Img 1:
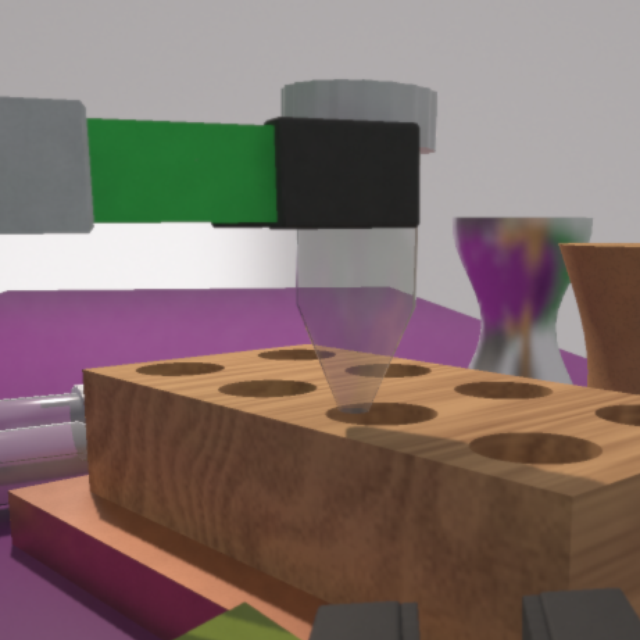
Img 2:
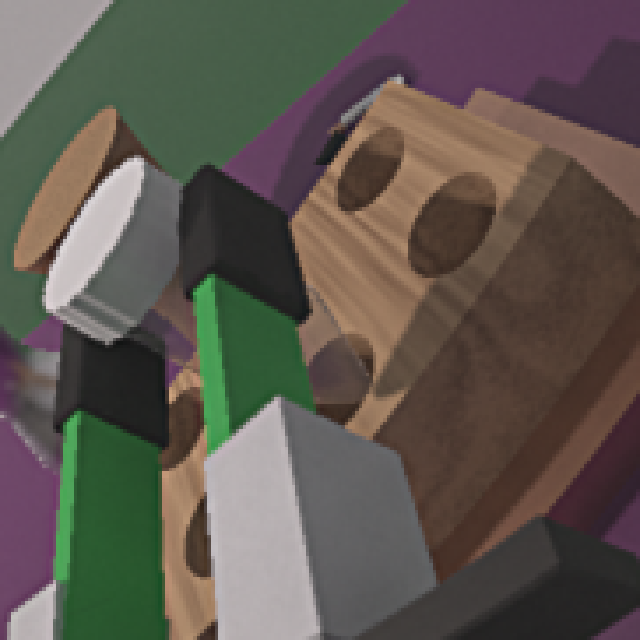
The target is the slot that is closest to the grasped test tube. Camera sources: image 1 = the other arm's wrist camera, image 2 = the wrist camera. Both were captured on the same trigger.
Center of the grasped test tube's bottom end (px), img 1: (353, 410)
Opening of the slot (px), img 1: (381, 413)
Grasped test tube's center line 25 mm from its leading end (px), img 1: (355, 307)
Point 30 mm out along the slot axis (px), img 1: (381, 297)
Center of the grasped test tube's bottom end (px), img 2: (361, 389)
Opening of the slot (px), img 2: (332, 385)
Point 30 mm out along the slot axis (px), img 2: (239, 335)
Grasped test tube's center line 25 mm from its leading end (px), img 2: (280, 343)
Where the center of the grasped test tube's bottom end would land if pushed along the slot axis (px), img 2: (373, 395)
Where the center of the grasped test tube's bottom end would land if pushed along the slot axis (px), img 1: (353, 426)

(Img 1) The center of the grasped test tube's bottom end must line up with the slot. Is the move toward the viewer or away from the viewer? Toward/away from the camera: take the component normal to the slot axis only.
Away

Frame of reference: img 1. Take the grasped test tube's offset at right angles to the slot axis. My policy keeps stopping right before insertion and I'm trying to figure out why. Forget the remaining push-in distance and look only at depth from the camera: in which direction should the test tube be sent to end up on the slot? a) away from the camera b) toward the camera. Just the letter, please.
a

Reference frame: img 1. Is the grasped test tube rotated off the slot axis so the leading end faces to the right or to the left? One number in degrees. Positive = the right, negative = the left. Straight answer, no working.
-1.3

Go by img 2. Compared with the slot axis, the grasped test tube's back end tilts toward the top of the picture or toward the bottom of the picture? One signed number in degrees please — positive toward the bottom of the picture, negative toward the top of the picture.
-0.8
